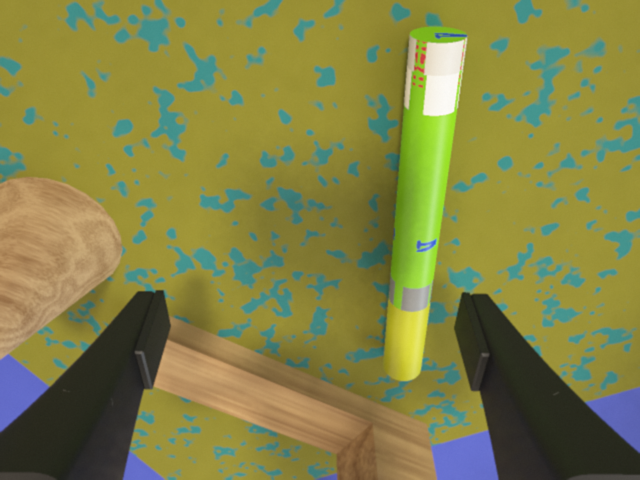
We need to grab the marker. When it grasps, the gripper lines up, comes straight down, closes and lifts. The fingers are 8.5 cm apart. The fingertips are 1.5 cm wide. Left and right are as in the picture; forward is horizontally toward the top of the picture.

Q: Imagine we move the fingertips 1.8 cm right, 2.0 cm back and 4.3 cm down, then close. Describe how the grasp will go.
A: It's held firmly, and lifts cleanly.

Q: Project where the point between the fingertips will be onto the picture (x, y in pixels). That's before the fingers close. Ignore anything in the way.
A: (361, 269)
